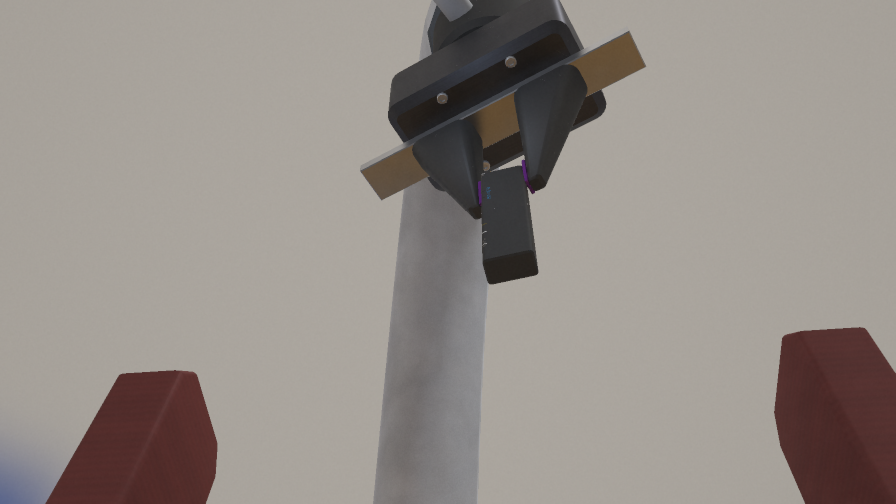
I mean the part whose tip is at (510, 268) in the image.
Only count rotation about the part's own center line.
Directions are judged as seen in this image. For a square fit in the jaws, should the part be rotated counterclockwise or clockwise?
Counterclockwise
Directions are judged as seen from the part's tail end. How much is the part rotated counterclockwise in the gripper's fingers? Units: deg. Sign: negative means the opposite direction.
15.1
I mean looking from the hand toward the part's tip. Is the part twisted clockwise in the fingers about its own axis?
No
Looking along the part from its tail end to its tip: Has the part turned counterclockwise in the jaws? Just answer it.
Yes
